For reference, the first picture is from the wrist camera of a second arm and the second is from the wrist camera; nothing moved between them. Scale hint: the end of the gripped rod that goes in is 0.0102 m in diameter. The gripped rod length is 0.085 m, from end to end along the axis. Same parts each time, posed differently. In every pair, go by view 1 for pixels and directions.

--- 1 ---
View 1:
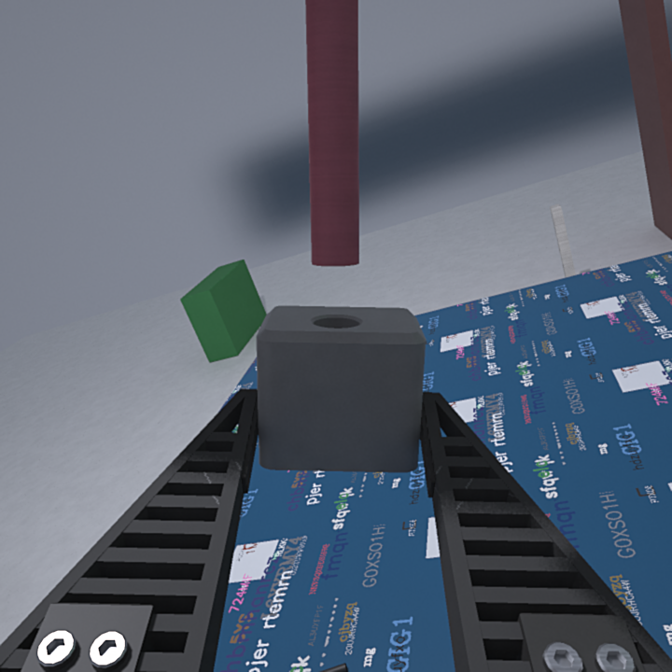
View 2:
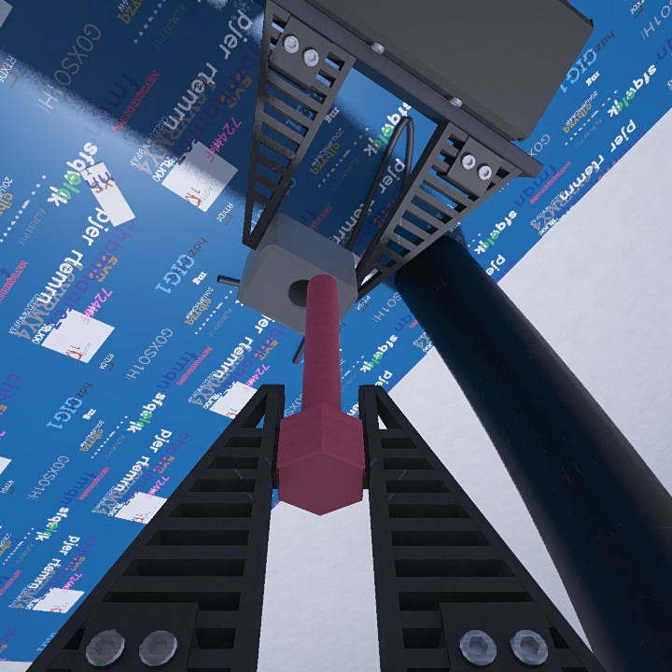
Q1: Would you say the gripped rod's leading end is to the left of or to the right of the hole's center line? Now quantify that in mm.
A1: Left, 0.5 mm
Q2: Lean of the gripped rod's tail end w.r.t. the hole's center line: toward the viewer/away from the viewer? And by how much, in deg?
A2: Away, 3°
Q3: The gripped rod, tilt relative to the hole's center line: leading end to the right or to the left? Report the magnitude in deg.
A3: Right, 2°
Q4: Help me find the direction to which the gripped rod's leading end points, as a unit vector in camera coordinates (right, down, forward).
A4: [0.01, 0.97, 0.24]

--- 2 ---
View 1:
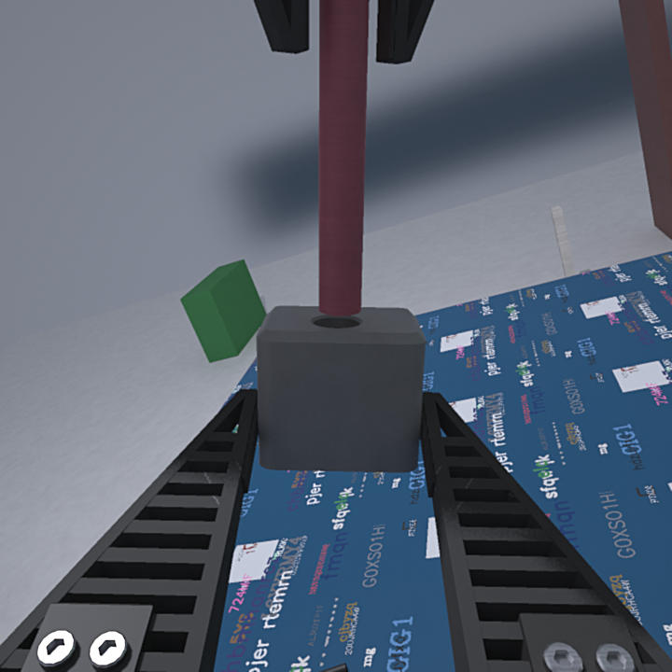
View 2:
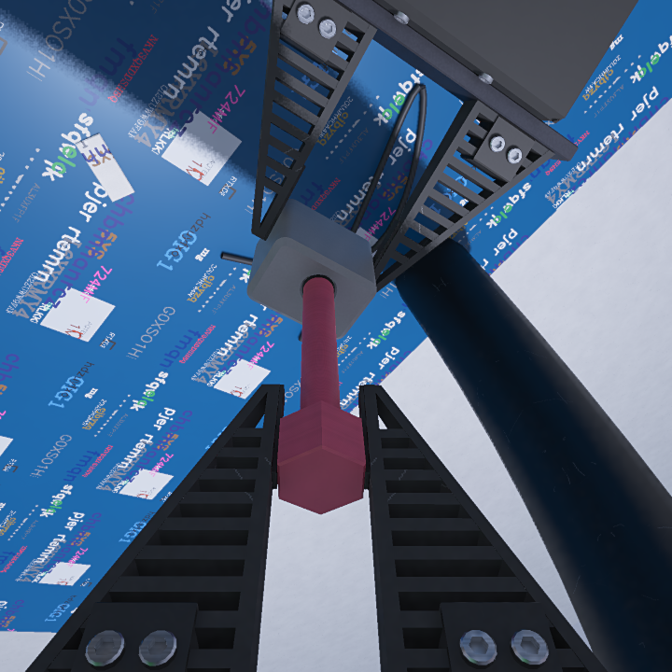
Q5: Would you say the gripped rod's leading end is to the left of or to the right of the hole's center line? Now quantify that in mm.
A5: Right, 0.8 mm
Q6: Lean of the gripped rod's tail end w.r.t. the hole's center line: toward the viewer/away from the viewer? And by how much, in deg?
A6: Toward, 2°
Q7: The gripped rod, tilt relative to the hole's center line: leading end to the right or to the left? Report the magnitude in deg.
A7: 0°
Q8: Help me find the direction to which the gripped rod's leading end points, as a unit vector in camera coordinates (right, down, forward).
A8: [-0.01, 0.95, 0.32]

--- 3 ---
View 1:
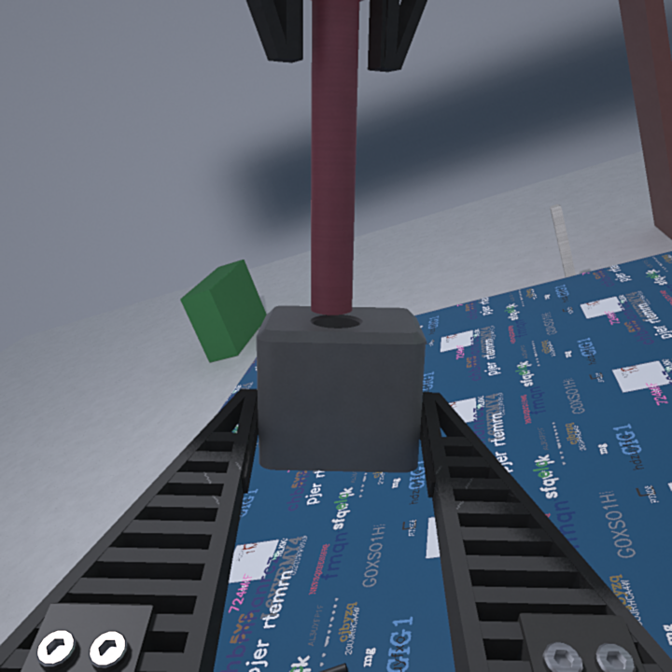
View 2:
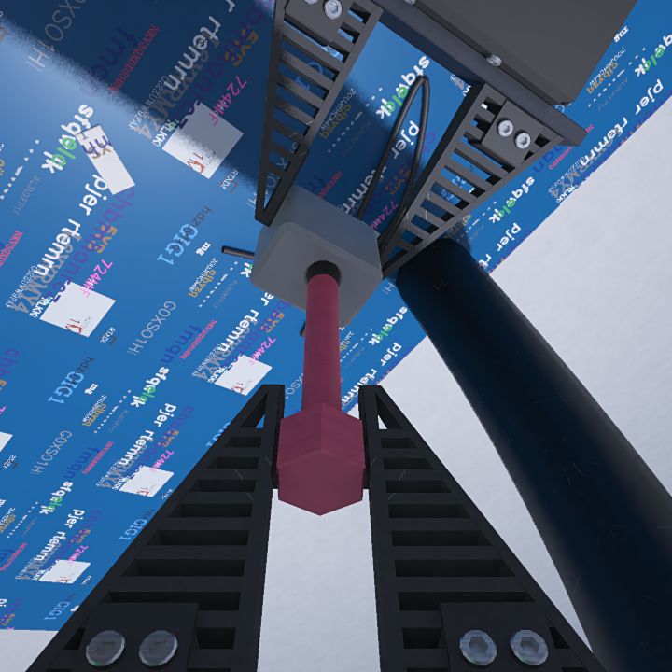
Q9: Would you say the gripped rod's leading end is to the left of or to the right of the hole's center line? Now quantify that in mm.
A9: Left, 1.3 mm
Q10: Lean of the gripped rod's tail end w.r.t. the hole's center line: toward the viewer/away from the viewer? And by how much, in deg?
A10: 0°
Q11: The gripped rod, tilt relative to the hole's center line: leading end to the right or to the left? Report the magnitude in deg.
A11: 0°
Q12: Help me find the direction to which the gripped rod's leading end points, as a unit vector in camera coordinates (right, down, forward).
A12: [-0.02, 0.96, 0.29]

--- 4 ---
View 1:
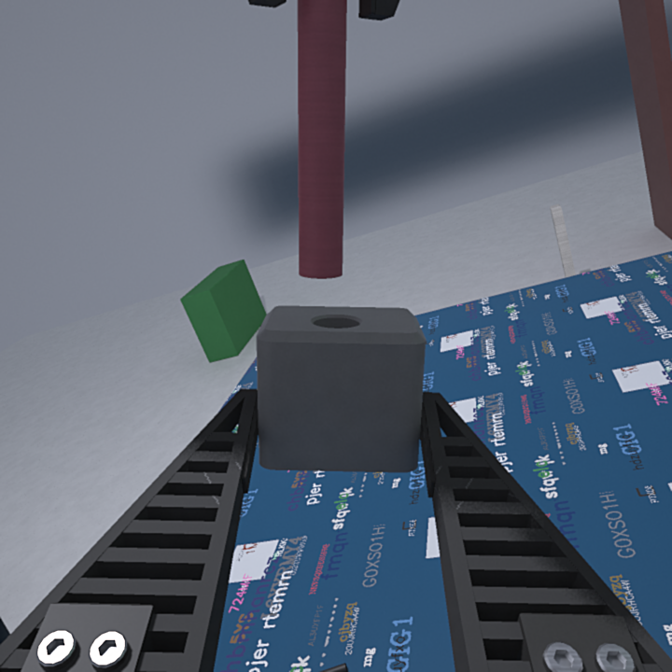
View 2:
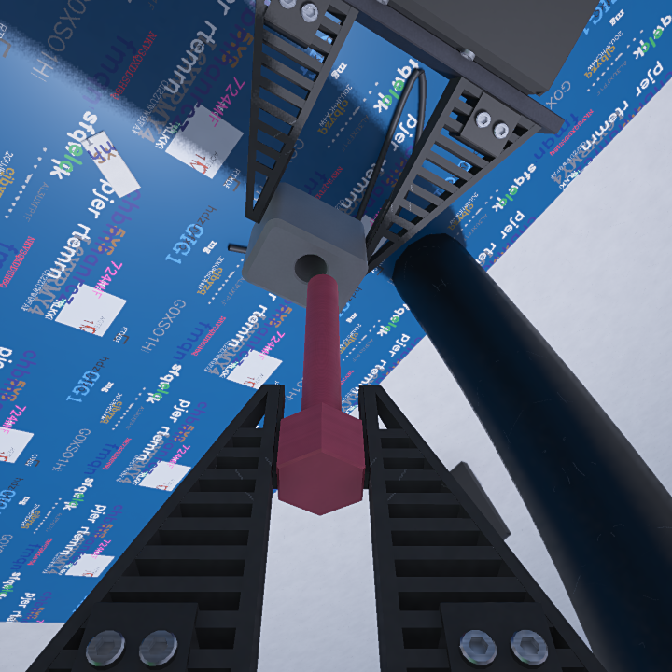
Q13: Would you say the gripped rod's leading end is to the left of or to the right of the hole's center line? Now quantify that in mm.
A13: Left, 3.9 mm
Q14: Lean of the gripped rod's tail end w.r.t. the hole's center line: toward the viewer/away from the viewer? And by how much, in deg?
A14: Toward, 1°
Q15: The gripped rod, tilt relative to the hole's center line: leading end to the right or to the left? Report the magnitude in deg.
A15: 0°
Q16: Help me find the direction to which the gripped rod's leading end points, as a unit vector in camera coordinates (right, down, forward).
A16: [-0.01, 0.95, 0.30]

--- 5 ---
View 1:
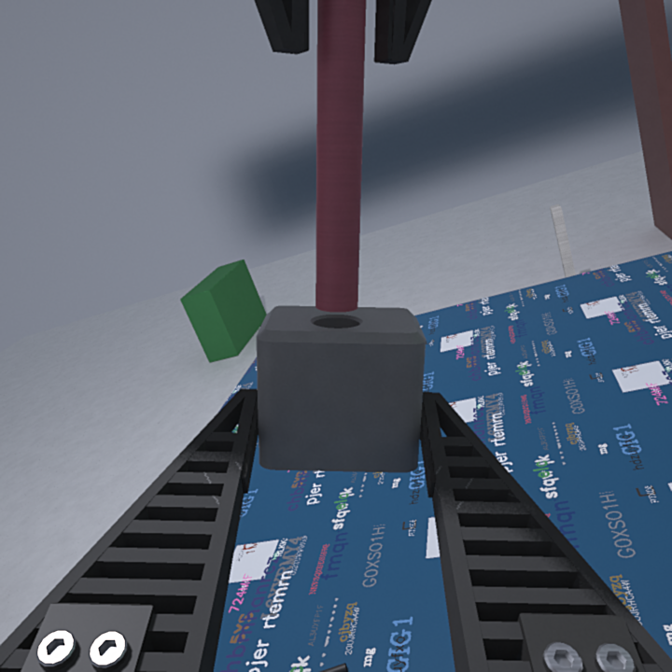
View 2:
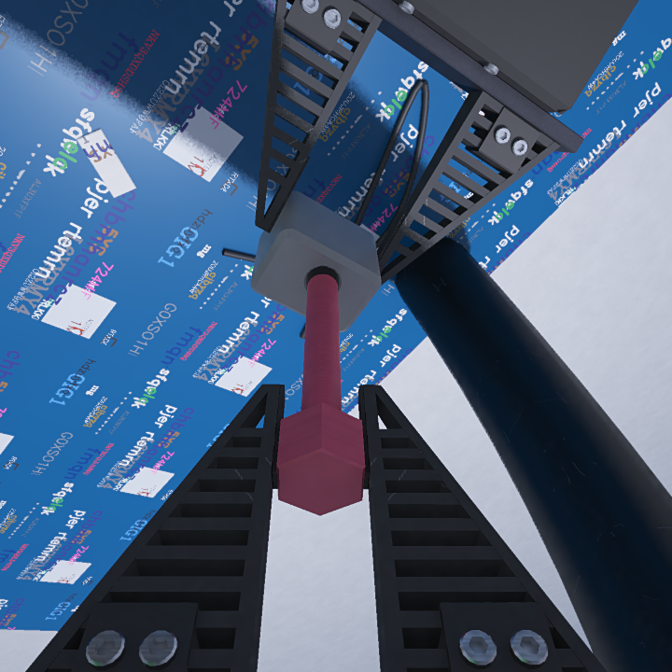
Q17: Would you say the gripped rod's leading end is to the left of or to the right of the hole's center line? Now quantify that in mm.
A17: 0.0 mm
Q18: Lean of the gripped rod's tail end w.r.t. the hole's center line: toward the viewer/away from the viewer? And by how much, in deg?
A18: 0°
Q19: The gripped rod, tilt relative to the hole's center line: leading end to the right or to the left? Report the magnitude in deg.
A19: 0°
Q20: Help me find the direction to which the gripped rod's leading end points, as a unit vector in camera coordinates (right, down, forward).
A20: [-0.02, 0.96, 0.29]
